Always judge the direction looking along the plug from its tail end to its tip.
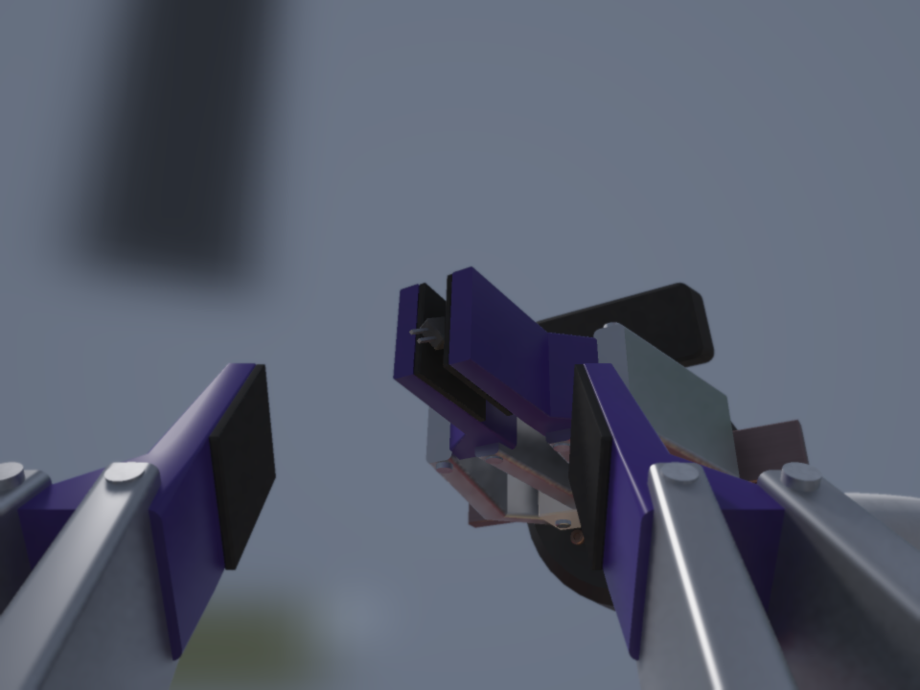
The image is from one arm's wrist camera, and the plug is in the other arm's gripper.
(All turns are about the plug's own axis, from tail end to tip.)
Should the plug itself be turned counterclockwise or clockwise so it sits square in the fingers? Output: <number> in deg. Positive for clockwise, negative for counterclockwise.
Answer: -31
